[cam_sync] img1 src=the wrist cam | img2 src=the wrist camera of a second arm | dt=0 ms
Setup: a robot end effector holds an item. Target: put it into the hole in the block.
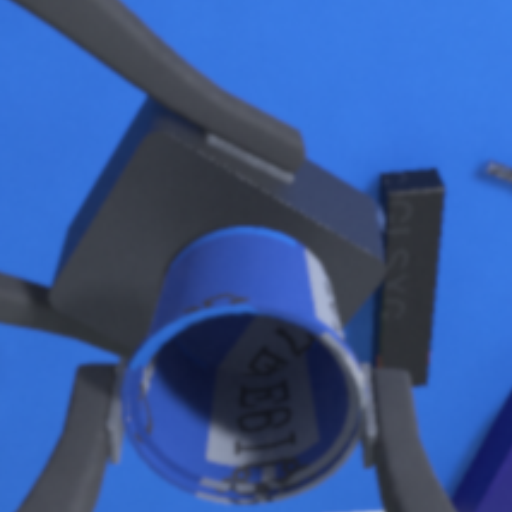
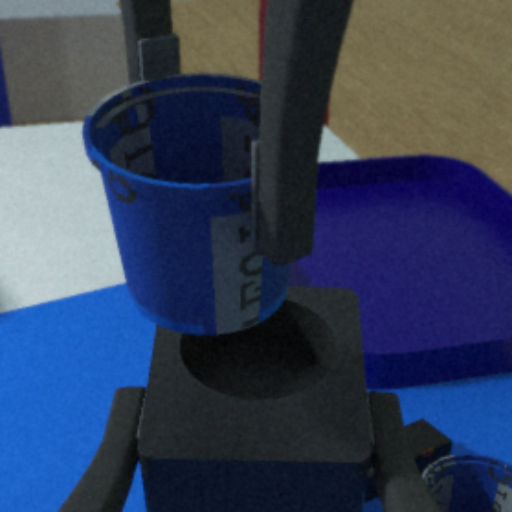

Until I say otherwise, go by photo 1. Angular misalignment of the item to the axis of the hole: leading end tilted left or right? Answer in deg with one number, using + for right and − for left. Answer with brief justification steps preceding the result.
Leading end at (246, 304)
30 mm back along its center line: (244, 409)
If it were straight, that would be at (243, 410)
The difference has a component of 0.6 px right
At about 6.78 px/mm, that's 0.6 / 6.78 = 0.1 mm
Its back end leans asin(0.1 / 30) = 0° that way
Answer: 0

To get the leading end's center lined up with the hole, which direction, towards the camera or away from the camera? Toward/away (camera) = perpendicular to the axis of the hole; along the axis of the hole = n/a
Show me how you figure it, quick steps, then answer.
Photo 1: leading end at (246, 304), hole at (242, 299)
Photo 2: leading end at (208, 283), hole at (258, 344)
Let g be the gap along the axis, d the offset away from photo 1's camera, and s the offset to the right in photo 1
s ≈ 0.8 mm
In photo 1 it looks 0.8 mm out along the axis: 0.52 g + 0.86 d = 0.8
In photo 2 it looks 10.9 mm out along the axis: 0.76 g + 0.32 d + 0.57 s = 10.9
Solving: g = 17.9 mm, d = -9.9 mm
Answer: away
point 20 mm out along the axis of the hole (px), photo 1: (240, 360)
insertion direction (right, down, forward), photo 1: [-0.01, -0.62, 0.78]
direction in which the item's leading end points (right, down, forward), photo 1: [-0.01, -0.62, 0.79]
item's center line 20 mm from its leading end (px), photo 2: (203, 185)
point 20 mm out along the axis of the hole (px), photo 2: (259, 261)
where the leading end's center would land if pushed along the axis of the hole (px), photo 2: (211, 358)
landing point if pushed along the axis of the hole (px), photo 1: (248, 251)

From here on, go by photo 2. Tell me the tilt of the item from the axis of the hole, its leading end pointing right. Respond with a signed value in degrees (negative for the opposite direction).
0
